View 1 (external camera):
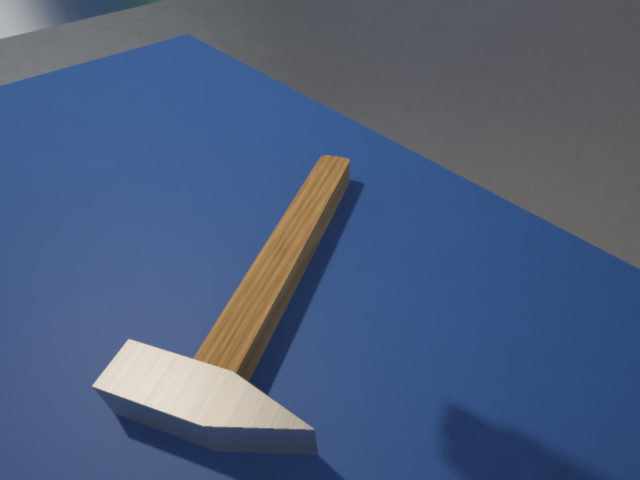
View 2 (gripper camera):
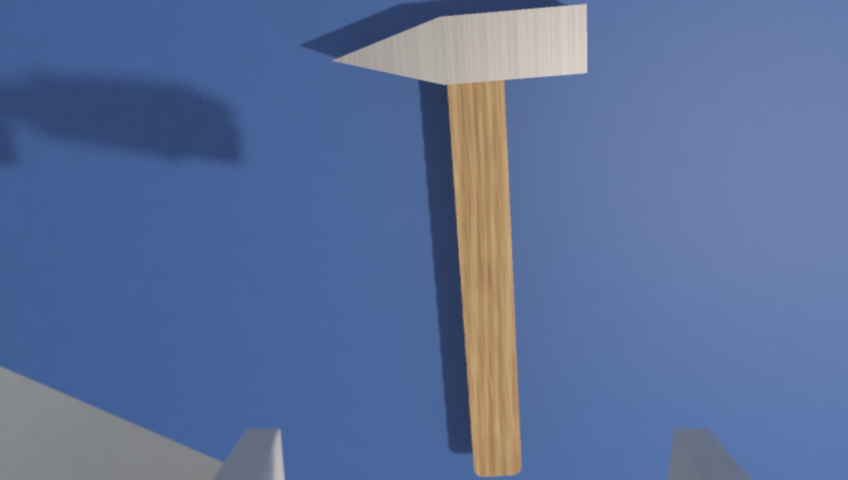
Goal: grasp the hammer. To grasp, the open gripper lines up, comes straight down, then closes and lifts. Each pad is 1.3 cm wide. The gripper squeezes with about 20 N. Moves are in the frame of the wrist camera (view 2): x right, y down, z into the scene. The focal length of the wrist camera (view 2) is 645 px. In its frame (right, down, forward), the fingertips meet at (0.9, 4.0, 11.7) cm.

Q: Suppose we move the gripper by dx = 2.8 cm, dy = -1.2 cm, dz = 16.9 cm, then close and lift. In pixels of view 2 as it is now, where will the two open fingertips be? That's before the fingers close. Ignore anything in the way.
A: (429, 301) and (587, 301)

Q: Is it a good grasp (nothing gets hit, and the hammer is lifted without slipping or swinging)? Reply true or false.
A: false

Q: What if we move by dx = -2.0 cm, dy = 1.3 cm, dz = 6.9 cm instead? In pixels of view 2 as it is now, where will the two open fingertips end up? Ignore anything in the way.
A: (266, 423) and (508, 423)

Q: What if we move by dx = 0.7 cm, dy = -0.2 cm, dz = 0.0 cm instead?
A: (320, 449) and (708, 450)

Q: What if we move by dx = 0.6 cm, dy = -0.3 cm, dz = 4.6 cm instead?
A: (346, 387) and (625, 387)
